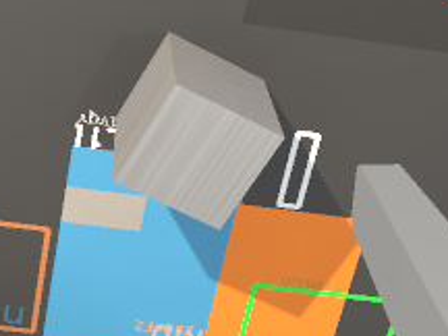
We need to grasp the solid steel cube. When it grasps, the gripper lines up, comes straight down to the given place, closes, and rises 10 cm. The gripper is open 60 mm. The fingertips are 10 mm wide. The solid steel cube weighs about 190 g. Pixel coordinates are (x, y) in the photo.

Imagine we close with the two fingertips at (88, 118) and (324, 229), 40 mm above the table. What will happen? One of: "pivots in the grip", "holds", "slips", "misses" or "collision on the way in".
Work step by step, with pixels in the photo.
Way in: clear.
Between the pads: nothing. They close 11 mm short of it.
Answer: misses
